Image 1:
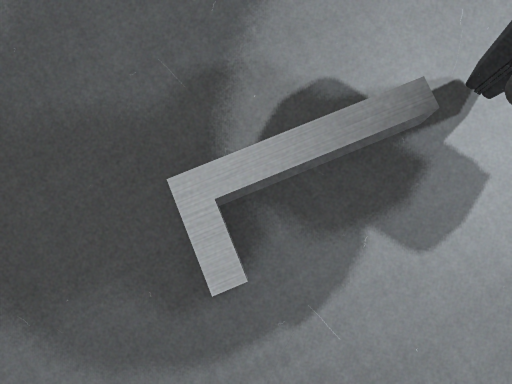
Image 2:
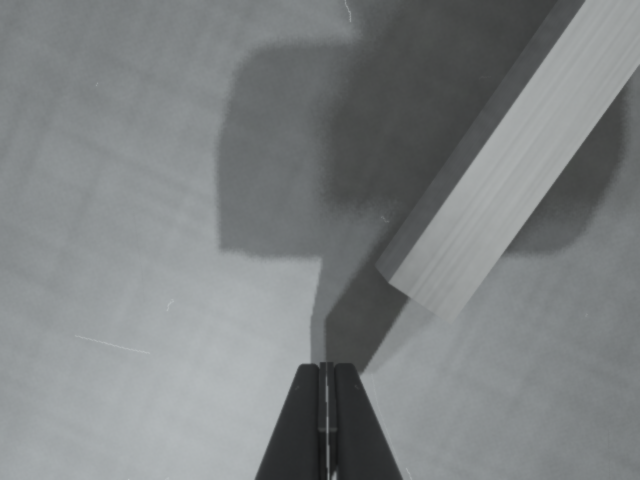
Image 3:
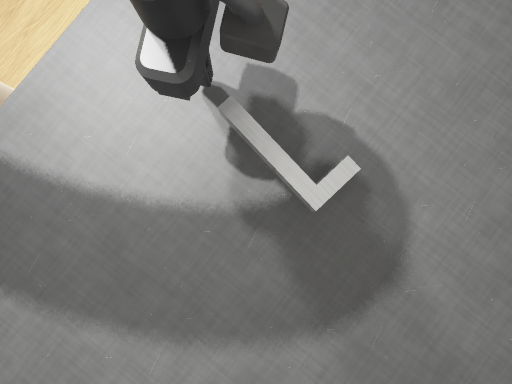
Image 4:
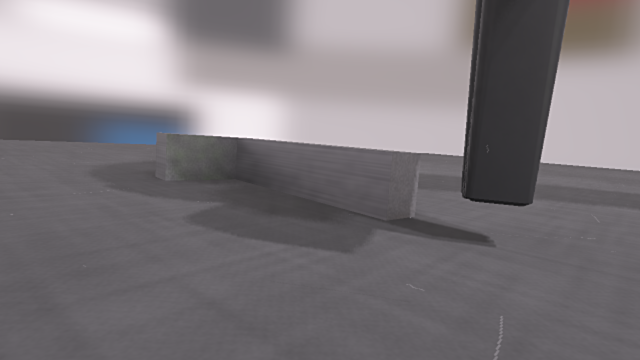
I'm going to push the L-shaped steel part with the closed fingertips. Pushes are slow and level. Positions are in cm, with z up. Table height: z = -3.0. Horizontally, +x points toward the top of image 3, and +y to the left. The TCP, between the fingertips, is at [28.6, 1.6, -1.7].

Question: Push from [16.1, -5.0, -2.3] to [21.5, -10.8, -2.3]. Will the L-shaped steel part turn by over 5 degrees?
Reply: Yes
